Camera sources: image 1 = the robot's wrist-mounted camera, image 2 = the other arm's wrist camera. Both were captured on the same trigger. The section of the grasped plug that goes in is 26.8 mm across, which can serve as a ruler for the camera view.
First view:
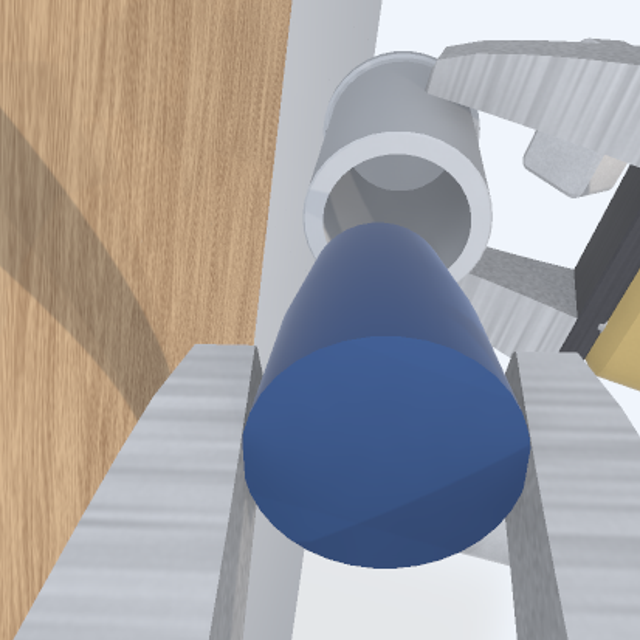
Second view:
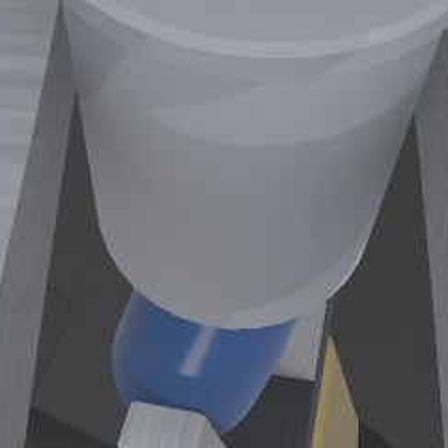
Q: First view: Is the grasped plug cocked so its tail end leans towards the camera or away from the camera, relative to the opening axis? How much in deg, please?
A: Towards, 10 degrees
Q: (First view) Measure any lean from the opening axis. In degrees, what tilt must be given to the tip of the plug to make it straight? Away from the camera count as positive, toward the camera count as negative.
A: -10°
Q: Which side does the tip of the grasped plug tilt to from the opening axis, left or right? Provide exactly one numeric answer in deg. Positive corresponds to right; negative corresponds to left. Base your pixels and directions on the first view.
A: -3
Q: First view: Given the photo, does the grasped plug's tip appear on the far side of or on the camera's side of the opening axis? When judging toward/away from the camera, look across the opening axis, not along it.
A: Far side
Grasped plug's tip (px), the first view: (377, 287)
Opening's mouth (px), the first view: (396, 225)
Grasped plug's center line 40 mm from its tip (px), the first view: (383, 435)
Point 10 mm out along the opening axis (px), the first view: (394, 252)
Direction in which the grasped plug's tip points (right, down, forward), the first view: [0.04, -0.44, 0.90]
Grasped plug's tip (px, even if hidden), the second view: (244, 245)
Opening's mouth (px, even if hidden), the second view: (233, 192)
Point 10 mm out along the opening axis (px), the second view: (230, 230)
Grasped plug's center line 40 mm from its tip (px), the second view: (192, 348)
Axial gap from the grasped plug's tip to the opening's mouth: 18.4 mm
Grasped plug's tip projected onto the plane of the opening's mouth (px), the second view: (252, 179)
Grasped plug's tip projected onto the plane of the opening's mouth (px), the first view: (381, 233)
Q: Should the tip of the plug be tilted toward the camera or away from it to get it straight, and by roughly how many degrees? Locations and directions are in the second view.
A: Toward the camera, 2°
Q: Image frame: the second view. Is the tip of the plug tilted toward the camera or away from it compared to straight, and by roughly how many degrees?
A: Away from the camera, 2°
